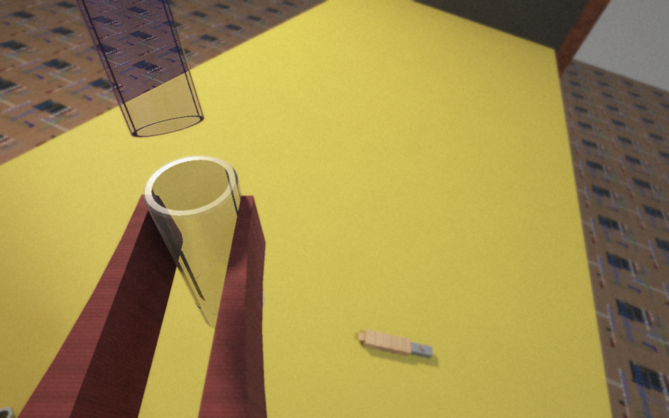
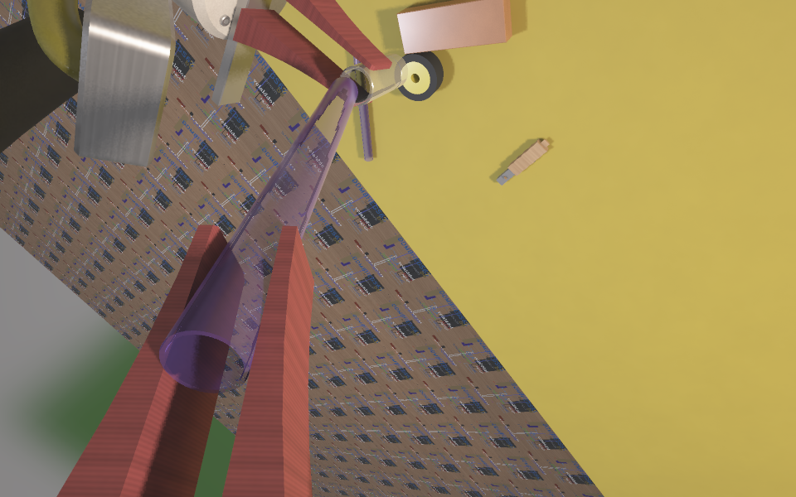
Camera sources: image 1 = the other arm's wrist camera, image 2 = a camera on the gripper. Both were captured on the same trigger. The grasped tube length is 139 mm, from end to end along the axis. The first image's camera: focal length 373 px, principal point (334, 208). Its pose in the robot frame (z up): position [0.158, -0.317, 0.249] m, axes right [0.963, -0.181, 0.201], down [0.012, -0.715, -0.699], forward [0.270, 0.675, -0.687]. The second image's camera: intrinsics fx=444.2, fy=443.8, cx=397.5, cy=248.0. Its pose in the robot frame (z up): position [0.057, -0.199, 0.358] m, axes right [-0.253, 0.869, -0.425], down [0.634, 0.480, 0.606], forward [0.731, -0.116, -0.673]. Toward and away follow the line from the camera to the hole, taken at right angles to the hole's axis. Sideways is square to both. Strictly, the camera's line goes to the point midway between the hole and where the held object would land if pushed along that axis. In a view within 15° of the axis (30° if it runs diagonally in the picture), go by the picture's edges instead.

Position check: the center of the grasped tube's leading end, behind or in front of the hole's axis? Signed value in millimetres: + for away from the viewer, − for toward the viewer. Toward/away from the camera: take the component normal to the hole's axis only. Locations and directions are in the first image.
+1

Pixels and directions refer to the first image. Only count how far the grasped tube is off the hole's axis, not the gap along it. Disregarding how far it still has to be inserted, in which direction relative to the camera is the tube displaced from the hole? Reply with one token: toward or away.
away

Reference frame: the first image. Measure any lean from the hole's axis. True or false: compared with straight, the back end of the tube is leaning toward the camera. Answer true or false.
false

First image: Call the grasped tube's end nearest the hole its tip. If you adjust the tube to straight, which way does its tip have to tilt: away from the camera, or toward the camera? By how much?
Away from the camera, 21 degrees
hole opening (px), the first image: (191, 183)
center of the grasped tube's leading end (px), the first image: (168, 125)
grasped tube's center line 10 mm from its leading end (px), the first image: (143, 54)
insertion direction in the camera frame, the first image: [-0.02, 0.69, 0.73]
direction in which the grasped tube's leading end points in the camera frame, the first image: [0.14, 0.87, 0.46]
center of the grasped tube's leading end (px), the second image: (344, 91)
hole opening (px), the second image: (355, 86)
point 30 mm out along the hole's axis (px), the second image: (317, 102)
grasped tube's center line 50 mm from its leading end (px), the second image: (323, 131)
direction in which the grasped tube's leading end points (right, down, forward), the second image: [0.02, -0.53, 0.85]
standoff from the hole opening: 11 mm
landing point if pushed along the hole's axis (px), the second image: (357, 86)
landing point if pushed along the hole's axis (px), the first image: (188, 181)
